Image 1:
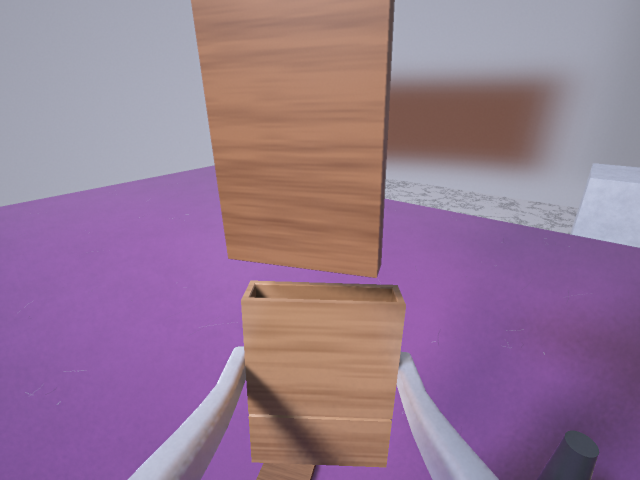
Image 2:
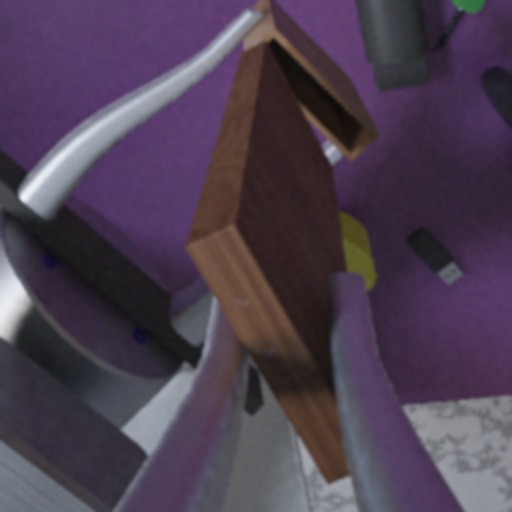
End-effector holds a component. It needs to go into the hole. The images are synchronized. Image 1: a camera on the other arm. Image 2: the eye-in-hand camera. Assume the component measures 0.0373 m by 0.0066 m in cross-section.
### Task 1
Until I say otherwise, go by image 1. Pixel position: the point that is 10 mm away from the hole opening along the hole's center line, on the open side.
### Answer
[324, 257]
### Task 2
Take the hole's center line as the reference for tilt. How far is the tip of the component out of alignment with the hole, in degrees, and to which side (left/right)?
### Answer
3 degrees, right
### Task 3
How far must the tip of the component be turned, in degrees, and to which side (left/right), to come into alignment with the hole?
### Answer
3 degrees, left
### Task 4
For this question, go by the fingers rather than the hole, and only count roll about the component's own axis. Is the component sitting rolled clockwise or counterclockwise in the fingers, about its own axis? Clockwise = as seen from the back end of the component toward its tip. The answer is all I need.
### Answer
Counterclockwise
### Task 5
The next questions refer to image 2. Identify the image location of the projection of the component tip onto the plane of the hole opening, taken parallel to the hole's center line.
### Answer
[285, 96]
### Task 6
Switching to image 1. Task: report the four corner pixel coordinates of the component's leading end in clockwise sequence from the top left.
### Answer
[228, 259], [241, 248], [381, 265], [376, 278]
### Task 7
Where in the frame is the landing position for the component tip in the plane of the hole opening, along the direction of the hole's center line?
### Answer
[302, 301]
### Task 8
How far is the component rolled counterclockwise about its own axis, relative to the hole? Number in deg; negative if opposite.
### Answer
-17
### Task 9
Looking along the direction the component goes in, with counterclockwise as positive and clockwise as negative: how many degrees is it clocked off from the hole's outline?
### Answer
-17°
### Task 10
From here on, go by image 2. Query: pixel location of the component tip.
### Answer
[287, 109]
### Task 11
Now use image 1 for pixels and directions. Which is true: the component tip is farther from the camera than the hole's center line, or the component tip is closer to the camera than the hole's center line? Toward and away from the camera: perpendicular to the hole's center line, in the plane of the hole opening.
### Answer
Closer
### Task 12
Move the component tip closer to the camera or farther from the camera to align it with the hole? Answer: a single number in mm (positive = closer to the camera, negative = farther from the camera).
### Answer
-5.2
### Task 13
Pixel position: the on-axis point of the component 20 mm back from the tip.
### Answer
[298, 180]
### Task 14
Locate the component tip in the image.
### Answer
[302, 262]
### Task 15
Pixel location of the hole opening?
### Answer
[323, 292]
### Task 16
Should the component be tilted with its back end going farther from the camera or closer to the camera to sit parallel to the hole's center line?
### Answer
Farther
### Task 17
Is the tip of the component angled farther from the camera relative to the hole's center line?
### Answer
Yes
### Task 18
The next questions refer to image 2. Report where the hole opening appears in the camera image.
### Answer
[313, 96]
